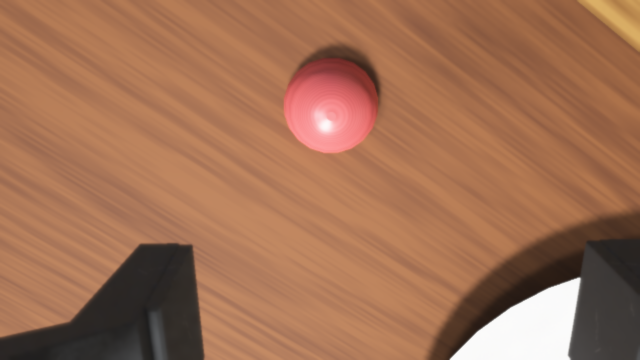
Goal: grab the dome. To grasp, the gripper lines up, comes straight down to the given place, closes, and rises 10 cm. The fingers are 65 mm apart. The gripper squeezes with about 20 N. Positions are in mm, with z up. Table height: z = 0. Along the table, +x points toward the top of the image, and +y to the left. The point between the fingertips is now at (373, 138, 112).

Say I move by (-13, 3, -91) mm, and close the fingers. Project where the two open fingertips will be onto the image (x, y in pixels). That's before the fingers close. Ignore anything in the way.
(252, 186) and (445, 184)

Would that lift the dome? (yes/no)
no

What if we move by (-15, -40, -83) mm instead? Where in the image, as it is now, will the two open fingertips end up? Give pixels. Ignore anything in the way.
(379, 201) and (580, 199)

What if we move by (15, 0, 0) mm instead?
(192, 223) and (589, 220)
